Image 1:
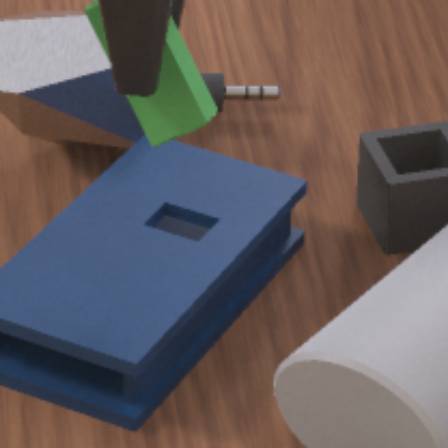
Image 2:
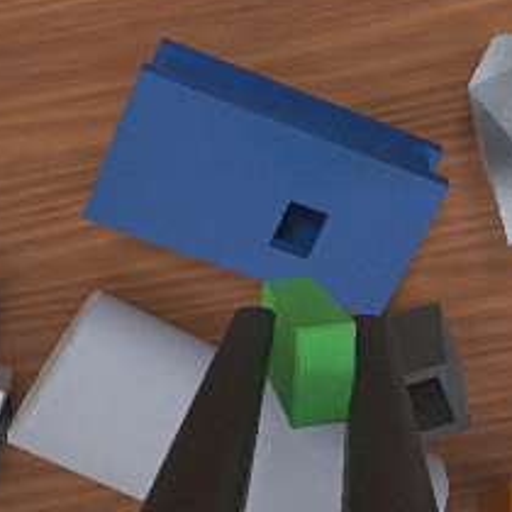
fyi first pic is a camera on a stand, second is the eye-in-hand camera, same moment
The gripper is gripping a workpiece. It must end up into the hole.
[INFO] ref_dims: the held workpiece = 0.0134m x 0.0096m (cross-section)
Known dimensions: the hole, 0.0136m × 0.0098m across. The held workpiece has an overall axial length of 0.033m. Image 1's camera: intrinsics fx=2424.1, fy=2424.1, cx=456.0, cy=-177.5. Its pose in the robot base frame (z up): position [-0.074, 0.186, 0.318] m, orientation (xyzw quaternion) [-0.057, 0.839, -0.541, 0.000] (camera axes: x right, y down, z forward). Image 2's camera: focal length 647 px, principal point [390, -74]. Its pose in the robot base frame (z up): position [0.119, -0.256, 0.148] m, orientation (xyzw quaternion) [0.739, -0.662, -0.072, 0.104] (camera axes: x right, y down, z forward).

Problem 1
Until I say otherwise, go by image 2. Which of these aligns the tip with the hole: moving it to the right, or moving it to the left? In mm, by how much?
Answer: 0.3 mm right

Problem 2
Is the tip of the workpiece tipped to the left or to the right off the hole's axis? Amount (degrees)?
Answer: 13 deg left

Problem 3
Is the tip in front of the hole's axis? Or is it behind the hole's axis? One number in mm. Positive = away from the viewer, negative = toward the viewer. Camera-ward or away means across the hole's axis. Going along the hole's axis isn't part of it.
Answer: 0.7

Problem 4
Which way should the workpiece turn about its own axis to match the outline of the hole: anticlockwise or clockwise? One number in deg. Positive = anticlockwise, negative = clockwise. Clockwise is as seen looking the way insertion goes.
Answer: -18

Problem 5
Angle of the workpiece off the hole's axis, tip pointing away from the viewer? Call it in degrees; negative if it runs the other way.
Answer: 32
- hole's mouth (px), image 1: [181, 221]
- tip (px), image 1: [186, 130]
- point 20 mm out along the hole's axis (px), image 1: [183, 143]
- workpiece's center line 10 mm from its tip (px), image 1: [165, 88]
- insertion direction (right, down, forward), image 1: [-0.06, 0.91, 0.42]
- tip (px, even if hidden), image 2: [284, 315]
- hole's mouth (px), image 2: [298, 230]
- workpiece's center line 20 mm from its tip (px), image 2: [306, 347]
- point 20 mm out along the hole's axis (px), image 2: [288, 298]
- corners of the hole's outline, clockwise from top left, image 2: [290, 200], [329, 214], [306, 259], [268, 246]
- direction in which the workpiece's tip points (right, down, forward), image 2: [-0.34, 0.26, 0.90]
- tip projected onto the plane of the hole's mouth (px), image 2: [297, 232]
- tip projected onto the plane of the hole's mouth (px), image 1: [184, 222]
